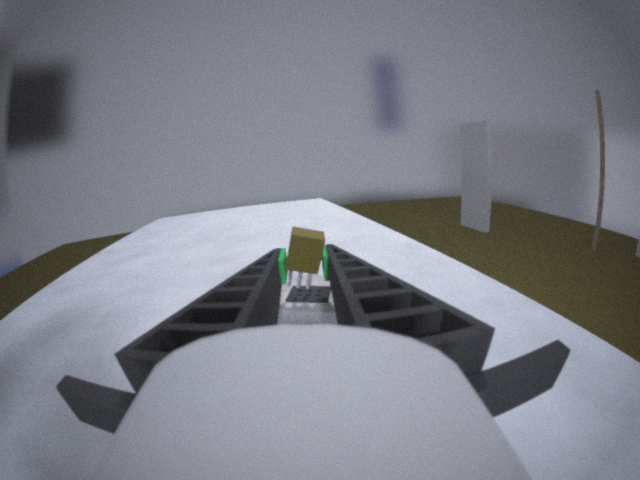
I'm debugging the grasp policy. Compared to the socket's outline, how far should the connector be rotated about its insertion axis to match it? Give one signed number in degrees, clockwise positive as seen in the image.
12°
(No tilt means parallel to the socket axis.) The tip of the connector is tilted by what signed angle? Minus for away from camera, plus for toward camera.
-9°
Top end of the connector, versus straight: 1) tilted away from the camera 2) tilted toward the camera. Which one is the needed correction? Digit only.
1
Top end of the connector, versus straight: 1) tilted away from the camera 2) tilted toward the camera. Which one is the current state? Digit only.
2
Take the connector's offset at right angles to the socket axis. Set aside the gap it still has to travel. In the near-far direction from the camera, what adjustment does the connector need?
Move it farther from the camera.
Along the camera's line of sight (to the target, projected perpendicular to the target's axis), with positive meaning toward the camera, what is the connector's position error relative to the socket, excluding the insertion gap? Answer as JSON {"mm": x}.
{"mm": 2.9}
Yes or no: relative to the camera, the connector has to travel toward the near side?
No
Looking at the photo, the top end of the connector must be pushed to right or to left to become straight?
left
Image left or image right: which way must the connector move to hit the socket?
Image right
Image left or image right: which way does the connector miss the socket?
Image left
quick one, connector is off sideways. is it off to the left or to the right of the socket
to the left
